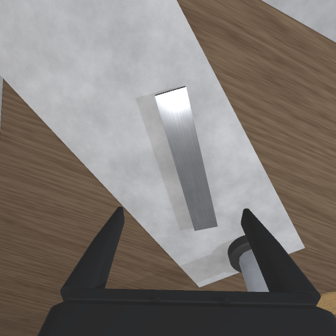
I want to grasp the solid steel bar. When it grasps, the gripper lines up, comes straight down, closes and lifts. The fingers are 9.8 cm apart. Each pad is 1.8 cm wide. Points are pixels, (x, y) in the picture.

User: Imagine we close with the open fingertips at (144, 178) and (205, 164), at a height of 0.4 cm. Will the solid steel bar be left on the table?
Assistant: No.
